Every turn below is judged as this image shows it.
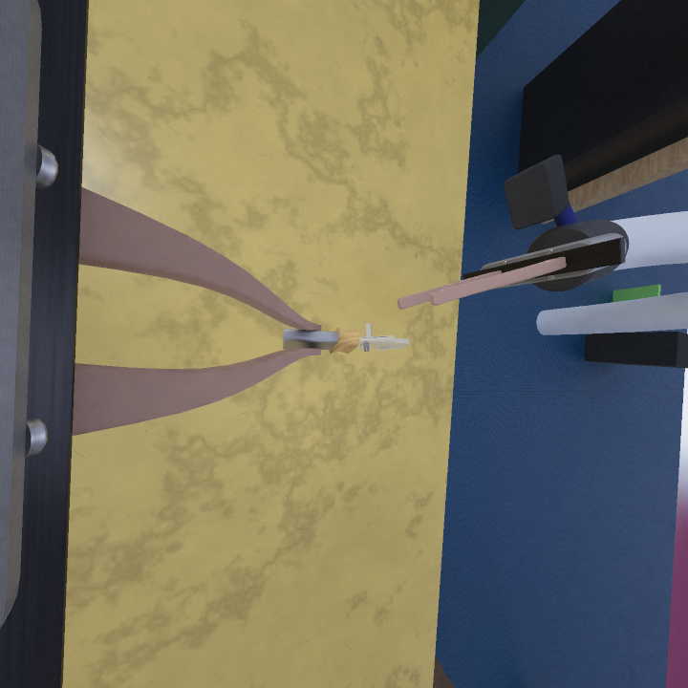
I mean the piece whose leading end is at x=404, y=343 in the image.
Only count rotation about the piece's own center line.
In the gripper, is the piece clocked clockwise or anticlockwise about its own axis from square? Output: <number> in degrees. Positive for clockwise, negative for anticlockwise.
-15
